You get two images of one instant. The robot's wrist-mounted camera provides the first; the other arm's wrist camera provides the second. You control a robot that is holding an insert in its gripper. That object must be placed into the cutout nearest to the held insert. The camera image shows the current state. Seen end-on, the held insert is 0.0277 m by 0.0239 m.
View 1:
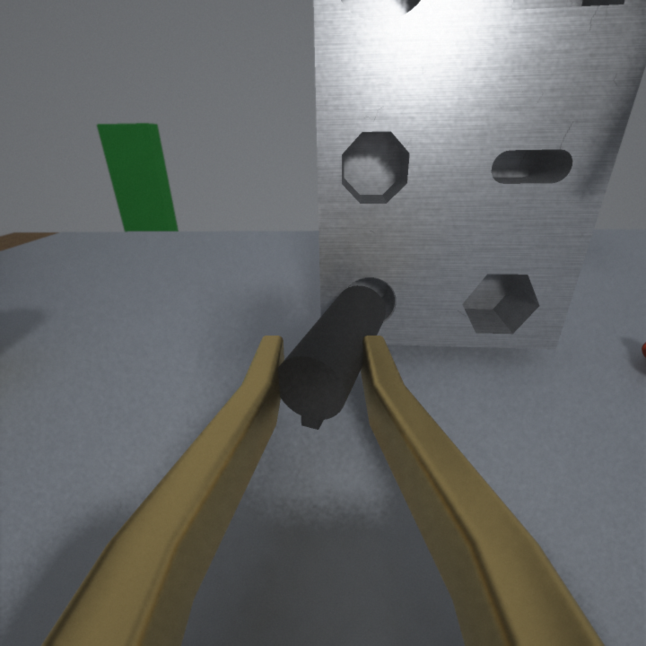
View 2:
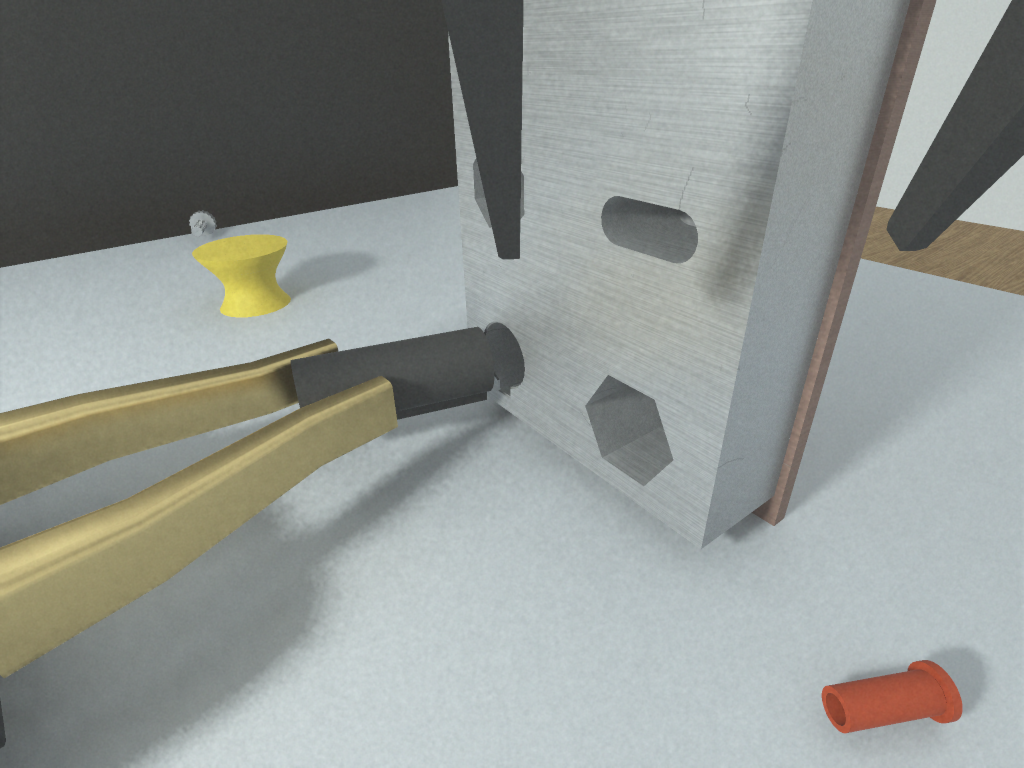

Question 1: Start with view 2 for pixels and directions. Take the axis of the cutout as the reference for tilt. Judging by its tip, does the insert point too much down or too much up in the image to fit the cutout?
down
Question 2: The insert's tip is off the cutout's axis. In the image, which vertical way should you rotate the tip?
Up
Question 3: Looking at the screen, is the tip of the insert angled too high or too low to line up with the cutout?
Too low
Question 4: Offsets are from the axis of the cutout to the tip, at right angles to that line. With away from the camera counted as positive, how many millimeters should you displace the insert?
-4.1 mm
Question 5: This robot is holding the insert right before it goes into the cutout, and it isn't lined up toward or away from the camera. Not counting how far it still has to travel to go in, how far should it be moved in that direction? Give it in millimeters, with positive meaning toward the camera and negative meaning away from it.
+4.1 mm
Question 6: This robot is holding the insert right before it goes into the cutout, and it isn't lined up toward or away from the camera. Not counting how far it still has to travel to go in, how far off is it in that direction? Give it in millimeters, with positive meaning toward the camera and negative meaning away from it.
-4.1 mm
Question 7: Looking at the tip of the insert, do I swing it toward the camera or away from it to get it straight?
Away
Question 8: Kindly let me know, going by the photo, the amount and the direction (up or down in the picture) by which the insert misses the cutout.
Up, 1.3 mm
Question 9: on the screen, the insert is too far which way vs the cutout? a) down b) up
b
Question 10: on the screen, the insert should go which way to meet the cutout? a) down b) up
a
